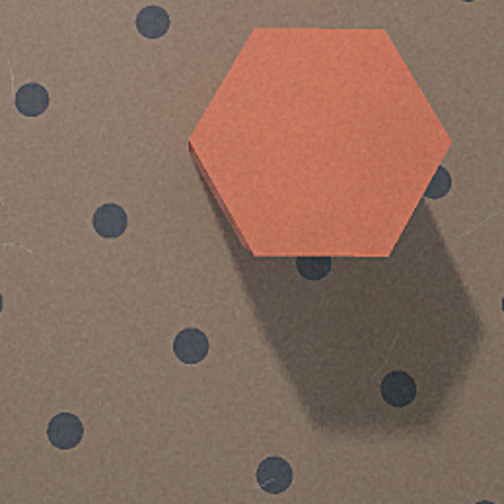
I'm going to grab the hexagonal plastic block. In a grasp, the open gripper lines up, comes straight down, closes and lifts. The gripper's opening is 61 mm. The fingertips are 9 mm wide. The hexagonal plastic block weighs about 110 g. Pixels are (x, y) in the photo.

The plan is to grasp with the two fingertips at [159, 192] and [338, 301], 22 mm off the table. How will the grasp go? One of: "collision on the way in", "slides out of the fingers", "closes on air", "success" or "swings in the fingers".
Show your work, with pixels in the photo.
Way in: clear.
The fingers overlap it by 15 mm from their tips.
They meet a corner or a slope.
That's too steep for friction to hold.
Answer: slides out of the fingers
